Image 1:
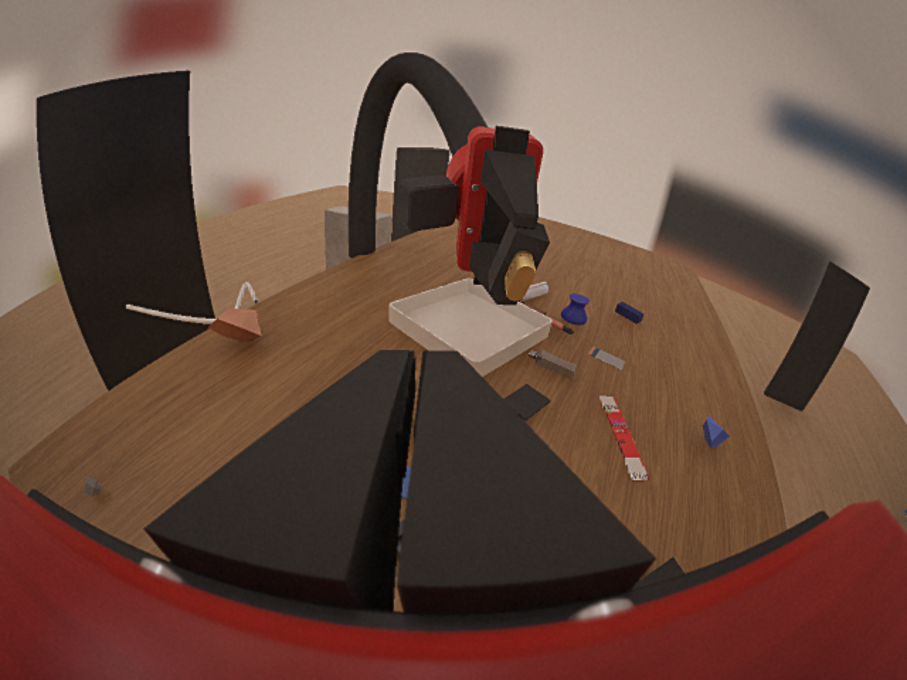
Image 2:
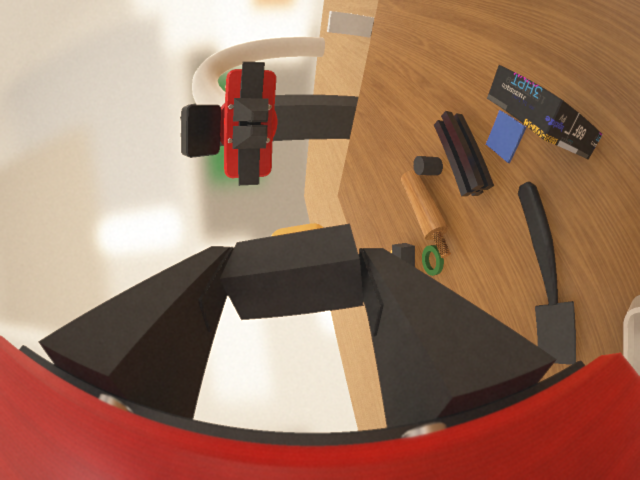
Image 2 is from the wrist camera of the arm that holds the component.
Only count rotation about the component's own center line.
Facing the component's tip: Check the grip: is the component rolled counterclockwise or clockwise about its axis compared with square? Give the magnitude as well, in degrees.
clockwise, 11 degrees

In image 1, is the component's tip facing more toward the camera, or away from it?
toward
